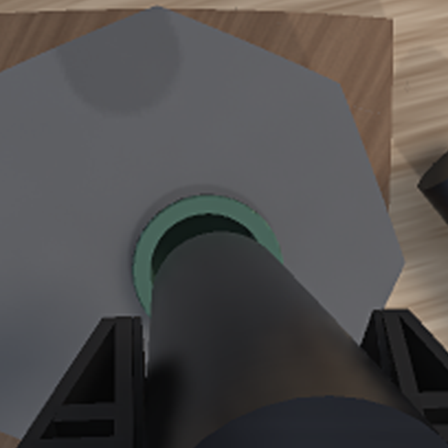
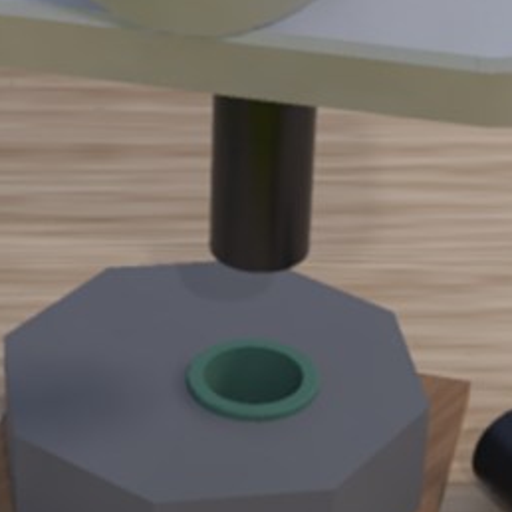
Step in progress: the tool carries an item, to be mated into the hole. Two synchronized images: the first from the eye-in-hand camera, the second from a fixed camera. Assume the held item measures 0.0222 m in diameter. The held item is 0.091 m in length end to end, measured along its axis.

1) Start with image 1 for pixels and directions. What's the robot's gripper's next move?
It's lined up and straight, so guide it straight in.
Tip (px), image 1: (221, 300)
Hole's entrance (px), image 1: (208, 270)
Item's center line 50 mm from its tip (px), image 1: (252, 386)
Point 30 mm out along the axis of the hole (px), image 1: (218, 297)
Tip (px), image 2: (259, 246)
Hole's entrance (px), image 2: (253, 375)
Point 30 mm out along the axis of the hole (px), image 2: (257, 263)
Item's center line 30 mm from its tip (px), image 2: (264, 125)
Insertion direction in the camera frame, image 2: [-0.05, 0.86, 0.51]
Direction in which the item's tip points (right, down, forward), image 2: [-0.05, 0.86, 0.51]
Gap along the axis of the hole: 34 mm
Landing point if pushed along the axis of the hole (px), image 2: (254, 374)
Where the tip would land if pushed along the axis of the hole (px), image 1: (208, 269)
